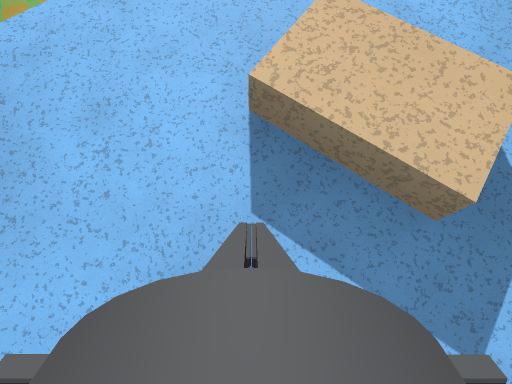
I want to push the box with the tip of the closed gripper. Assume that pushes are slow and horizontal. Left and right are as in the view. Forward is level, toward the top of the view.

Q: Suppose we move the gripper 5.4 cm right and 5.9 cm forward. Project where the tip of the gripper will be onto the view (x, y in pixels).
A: [364, 116]

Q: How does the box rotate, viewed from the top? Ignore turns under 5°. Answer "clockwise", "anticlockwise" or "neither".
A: neither

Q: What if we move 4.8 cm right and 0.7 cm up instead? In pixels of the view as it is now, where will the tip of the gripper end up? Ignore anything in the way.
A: [374, 233]

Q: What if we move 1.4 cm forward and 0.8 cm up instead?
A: [251, 197]
